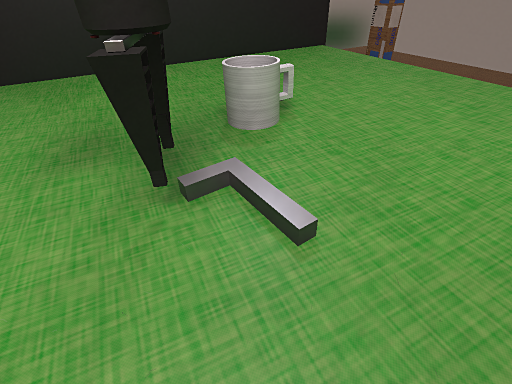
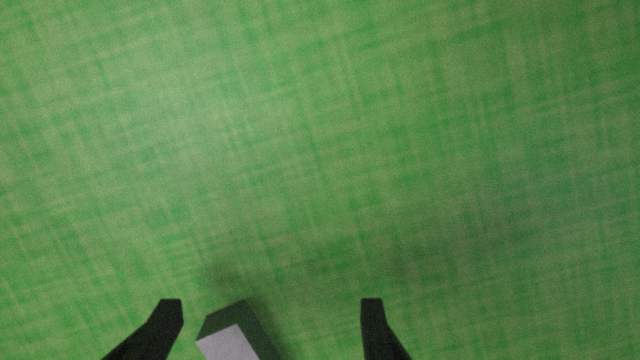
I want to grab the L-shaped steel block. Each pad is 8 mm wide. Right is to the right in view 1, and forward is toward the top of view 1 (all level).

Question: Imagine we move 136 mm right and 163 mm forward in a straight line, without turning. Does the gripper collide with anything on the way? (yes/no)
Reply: yes
